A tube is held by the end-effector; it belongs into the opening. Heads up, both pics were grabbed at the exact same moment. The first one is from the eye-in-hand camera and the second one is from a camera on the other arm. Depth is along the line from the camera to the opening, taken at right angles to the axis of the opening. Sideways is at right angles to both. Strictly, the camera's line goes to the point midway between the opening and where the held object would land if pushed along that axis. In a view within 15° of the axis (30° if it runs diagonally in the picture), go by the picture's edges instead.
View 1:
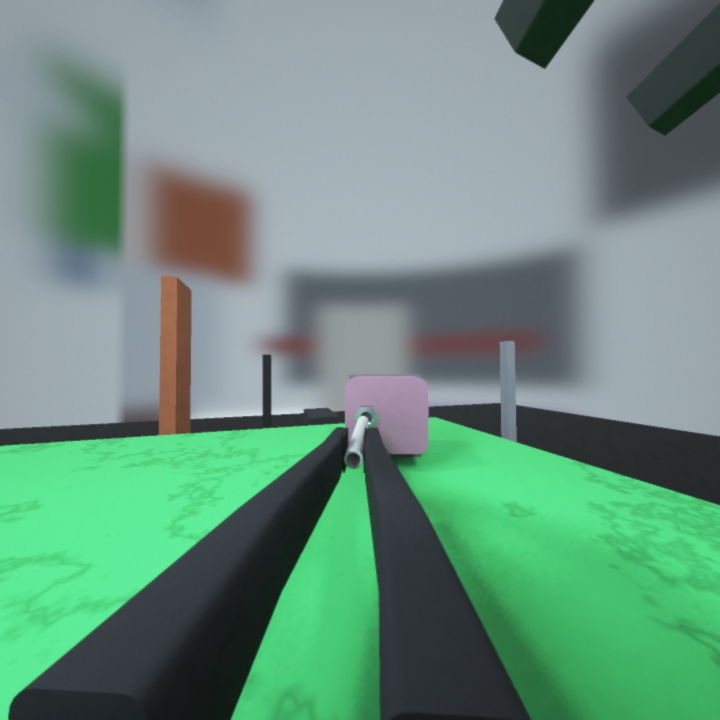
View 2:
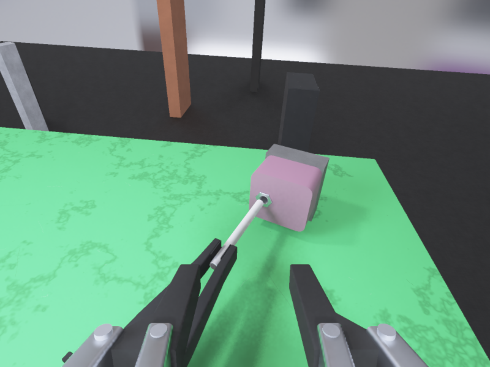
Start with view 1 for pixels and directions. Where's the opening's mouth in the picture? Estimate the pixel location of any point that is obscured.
(366, 417)
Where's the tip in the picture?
(363, 421)
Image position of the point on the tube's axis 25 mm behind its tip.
(361, 427)
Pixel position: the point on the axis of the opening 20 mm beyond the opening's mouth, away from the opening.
(365, 422)
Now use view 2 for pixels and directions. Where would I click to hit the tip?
(259, 202)
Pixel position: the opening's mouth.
(263, 200)
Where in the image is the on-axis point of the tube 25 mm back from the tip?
(251, 215)
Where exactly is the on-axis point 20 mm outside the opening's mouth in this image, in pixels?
(256, 209)
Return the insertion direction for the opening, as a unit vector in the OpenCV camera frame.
[0.44, -0.50, 0.75]
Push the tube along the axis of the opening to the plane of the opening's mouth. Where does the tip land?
(261, 200)
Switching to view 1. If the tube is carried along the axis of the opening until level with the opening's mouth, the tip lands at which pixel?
(363, 420)
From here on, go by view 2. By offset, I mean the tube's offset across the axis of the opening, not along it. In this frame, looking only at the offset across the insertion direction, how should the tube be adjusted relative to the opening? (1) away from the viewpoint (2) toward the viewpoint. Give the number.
2
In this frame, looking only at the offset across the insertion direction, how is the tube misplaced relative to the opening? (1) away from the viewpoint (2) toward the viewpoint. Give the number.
1
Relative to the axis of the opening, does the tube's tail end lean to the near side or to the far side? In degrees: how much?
1° to the near side
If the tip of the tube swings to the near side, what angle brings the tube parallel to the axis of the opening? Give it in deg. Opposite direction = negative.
1
